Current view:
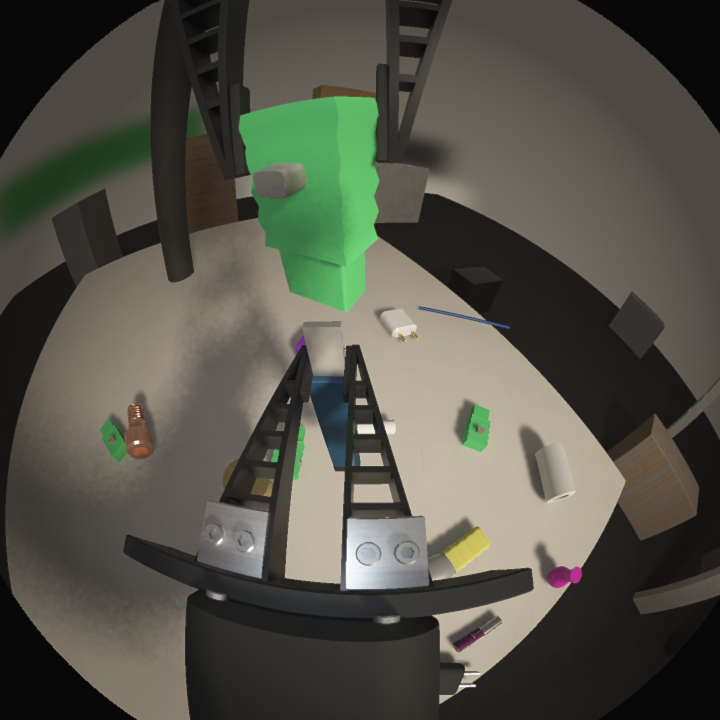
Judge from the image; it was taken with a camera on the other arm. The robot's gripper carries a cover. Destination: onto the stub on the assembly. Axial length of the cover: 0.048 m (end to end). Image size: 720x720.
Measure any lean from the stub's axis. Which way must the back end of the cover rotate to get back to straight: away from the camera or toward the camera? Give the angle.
Away from the camera, 6.9°
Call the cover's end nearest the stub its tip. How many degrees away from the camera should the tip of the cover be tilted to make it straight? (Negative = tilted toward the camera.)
-6.9°
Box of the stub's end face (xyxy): [302, 321, 341, 327]
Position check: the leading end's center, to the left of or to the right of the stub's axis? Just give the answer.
Right
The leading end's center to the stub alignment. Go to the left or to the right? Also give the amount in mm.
3 mm left
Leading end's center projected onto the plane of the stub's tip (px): (330, 320)
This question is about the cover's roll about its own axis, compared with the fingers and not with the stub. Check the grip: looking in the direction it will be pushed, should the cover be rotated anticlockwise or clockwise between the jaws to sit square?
It should be rotated anticlockwise between the jaws.
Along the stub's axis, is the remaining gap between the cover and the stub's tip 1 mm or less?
No
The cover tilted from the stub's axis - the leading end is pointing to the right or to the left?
Right
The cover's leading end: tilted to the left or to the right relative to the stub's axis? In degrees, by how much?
1.6 degrees right
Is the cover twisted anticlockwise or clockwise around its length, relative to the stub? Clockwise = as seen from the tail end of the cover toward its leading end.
Clockwise
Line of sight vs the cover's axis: 50.9 degrees
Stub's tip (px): (321, 324)
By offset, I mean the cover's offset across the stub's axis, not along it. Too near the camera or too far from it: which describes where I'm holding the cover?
Too far from it.
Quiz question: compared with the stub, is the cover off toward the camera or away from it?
Away from it
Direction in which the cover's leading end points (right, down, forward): [0.00, 0.55, 0.83]
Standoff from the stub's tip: 10 mm
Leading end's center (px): (326, 290)
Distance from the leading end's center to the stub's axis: 3 mm
